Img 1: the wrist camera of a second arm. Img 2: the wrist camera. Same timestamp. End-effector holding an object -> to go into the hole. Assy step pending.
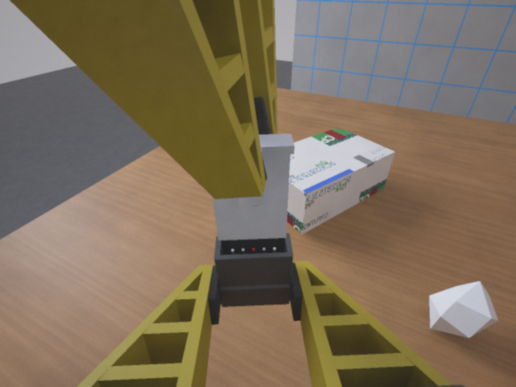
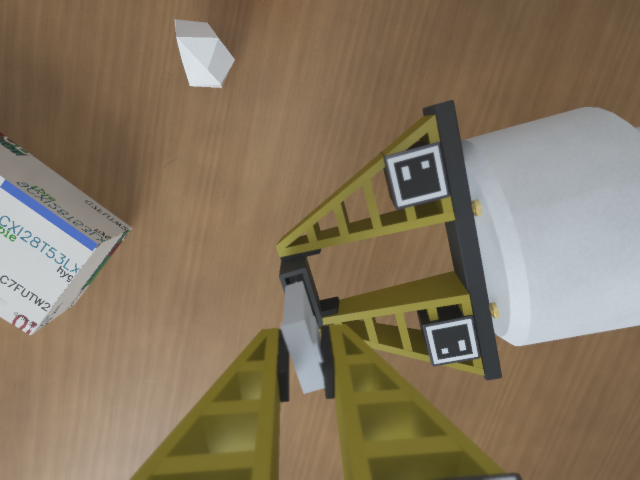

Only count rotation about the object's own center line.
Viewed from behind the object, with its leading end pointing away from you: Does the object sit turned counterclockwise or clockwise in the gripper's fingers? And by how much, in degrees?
14 deg counterclockwise
